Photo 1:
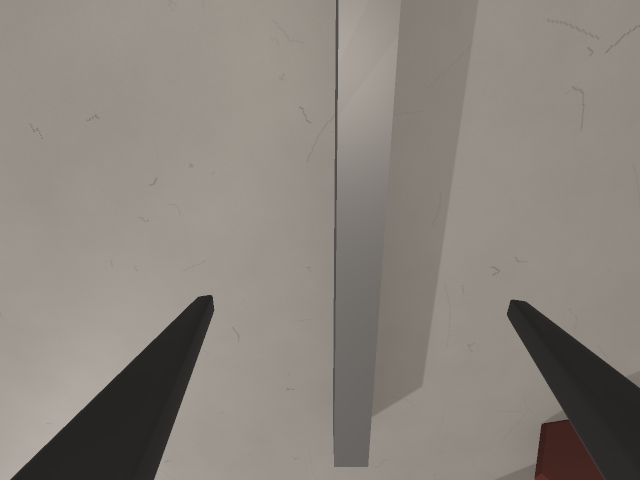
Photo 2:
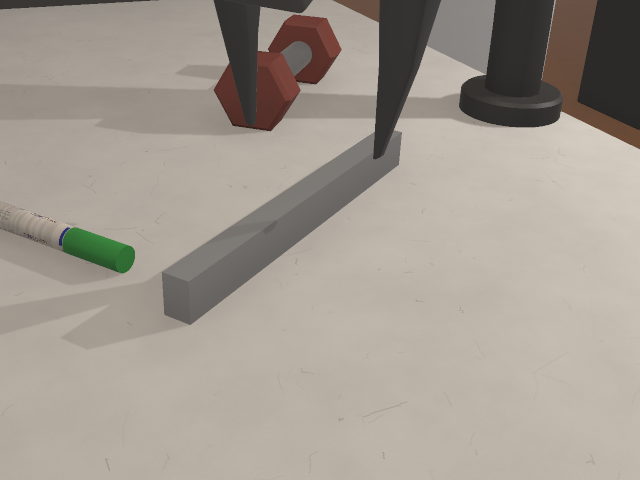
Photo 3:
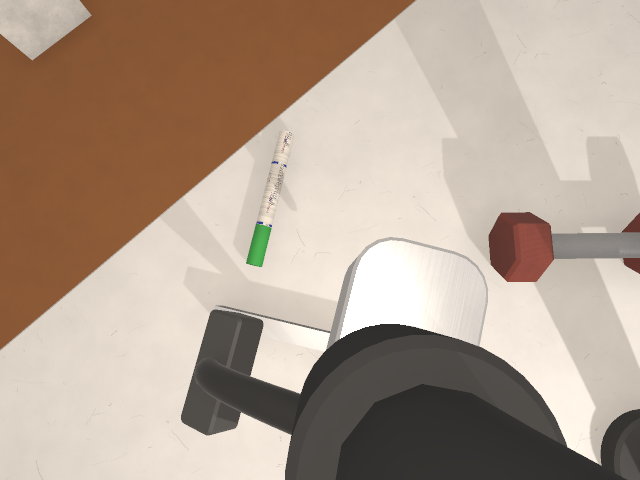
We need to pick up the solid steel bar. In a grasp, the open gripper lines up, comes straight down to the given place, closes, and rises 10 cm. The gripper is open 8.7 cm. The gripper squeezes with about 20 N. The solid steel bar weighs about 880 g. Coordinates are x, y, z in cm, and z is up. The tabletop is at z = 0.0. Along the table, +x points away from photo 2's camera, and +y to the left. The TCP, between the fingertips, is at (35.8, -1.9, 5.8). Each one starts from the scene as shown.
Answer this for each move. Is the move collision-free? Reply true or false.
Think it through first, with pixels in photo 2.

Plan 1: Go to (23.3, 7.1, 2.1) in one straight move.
Path of the gripper's tip: (311, 140) to (123, 299)
Height above the table: 5.8 cm to 2.1 cm
Nothing is in the way.
Answer: true

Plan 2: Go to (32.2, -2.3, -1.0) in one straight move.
Path of the gripper's tip: (311, 140) to (314, 267)
Height above the table: 5.8 cm to -1.0 cm
After 6.6 cm, a finger hits the table at (252, 231).
Answer: false

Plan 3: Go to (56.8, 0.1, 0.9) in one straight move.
Path of the gripper's tip: (311, 140) to (289, 102)
Height above the table: 5.8 cm to 0.9 cm
After 13.9 cm, a finger hits the dumbbell at (242, 63).
Answer: false

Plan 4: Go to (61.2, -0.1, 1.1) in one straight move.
Path of the gripper's tip: (311, 140) to (293, 84)
Height above the table: 5.8 cm to 1.1 cm
After 13.8 cm, a finger hits the dumbbell at (248, 64).
Answer: false
